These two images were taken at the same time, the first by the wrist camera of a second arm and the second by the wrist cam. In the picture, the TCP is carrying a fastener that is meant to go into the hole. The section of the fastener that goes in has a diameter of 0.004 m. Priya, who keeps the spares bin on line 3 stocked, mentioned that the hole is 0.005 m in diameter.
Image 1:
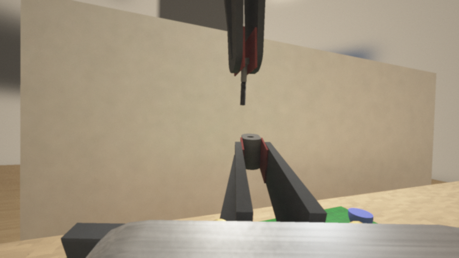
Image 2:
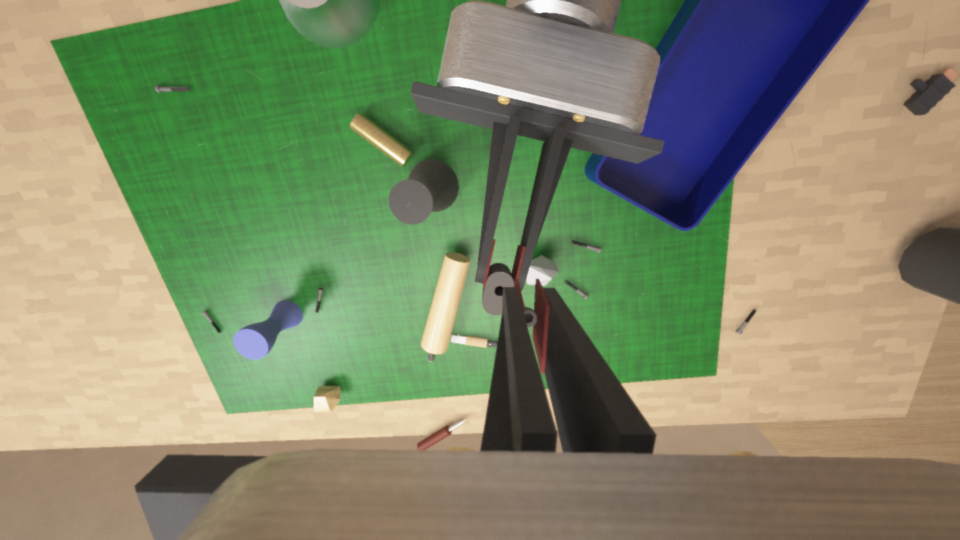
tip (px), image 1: x=242, y=104
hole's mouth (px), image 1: x=250, y=136
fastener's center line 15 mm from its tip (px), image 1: x=243, y=82
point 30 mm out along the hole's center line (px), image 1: x=251, y=94
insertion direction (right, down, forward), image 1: [-0.01, 0.99, 0.16]
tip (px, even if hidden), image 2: x=517, y=304
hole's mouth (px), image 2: x=499, y=291
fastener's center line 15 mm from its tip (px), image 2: x=522, y=310
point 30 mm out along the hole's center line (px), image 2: x=502, y=311
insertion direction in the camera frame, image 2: [0.02, -0.21, 0.98]
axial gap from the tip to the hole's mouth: 22.6 mm
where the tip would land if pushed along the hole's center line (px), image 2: x=513, y=290
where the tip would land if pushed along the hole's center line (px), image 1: x=241, y=137
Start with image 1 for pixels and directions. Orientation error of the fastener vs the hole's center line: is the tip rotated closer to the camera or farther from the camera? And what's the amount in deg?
10° farther
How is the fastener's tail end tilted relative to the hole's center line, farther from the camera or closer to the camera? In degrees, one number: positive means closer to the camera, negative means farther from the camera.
10
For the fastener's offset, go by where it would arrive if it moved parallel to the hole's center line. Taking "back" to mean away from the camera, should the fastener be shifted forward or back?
back
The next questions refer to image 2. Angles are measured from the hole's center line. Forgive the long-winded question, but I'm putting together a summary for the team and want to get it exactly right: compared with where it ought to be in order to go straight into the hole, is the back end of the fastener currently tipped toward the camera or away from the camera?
Toward
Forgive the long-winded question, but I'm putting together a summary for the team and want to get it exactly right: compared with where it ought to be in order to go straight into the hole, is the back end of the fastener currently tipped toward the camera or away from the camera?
Toward
